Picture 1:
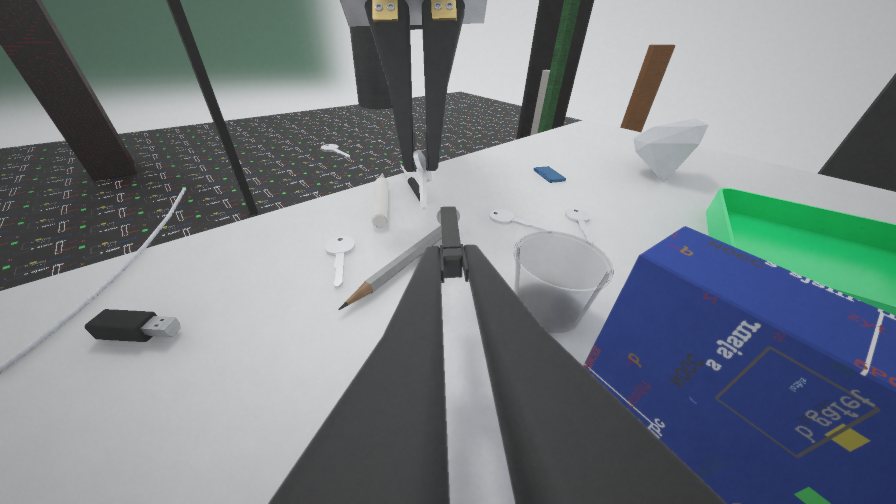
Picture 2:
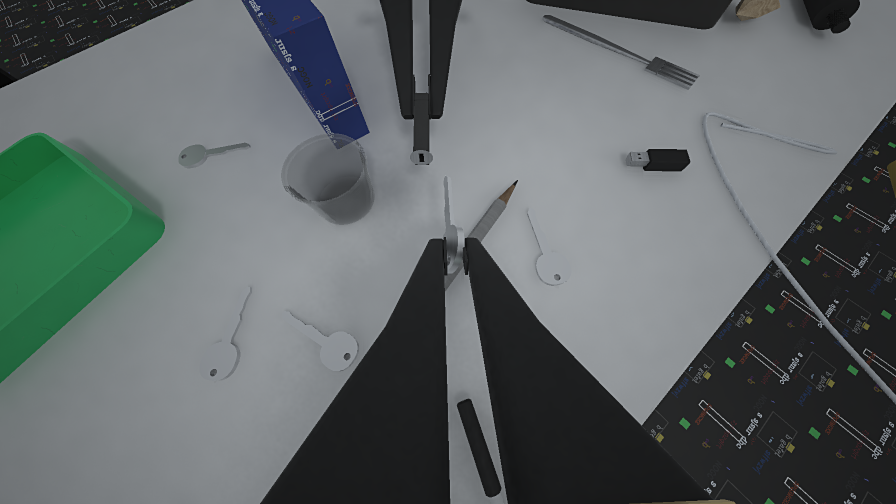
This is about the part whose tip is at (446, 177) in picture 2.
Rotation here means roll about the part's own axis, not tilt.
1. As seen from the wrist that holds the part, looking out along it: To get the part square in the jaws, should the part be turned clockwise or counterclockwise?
Counterclockwise
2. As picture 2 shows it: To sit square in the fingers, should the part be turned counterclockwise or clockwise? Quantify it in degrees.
Counterclockwise, 23°
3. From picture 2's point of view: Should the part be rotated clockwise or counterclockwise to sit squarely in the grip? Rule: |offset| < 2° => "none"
Counterclockwise
